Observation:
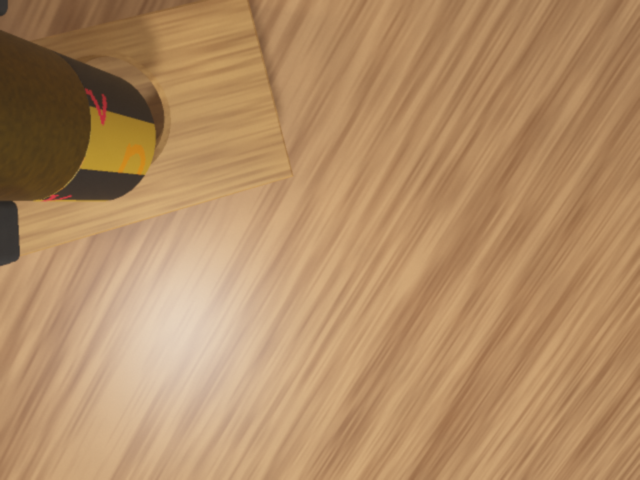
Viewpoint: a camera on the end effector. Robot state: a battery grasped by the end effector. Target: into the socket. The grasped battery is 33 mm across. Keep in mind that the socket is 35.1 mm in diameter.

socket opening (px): x=104, y=116
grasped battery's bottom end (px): x=99, y=138
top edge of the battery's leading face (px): x=100, y=73
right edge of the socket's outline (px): x=163, y=114
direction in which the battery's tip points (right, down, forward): [0.23, -0.07, 0.97]
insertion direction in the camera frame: [-0.24, -0.32, 0.92]
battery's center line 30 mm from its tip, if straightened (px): x=78, y=157
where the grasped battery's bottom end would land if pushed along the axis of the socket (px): x=111, y=126

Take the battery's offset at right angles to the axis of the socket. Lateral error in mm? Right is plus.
1.7 mm

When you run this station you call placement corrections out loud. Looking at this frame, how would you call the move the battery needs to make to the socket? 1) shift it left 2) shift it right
1

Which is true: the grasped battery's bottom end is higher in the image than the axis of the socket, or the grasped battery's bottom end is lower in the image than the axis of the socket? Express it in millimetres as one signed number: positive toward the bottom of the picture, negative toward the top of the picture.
3.1

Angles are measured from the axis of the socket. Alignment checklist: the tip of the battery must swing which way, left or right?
left

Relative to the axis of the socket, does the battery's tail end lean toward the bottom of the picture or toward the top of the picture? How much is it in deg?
up, 14 deg

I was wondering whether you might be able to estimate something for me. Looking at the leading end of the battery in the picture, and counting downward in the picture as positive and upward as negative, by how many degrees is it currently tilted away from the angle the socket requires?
+14°
